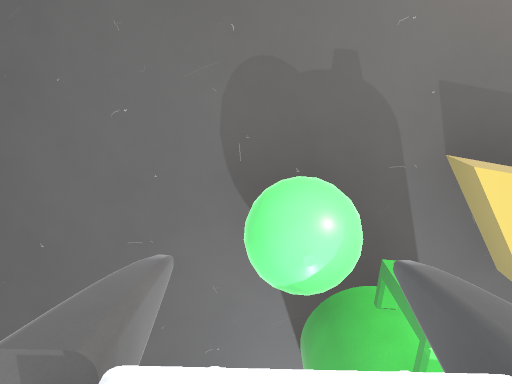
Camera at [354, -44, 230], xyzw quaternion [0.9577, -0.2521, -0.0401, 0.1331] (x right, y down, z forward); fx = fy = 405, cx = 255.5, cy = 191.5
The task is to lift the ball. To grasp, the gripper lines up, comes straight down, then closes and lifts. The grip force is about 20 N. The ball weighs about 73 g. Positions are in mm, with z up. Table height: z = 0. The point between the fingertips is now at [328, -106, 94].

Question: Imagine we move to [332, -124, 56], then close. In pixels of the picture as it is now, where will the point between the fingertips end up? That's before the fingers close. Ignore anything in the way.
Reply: [303, 256]

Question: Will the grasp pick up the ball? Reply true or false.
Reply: false

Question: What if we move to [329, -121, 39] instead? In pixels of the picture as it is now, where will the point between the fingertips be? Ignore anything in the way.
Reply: [292, 238]

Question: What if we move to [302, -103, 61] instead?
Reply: [224, 252]

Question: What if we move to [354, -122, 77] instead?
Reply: [353, 248]

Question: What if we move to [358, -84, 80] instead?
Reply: [321, 166]
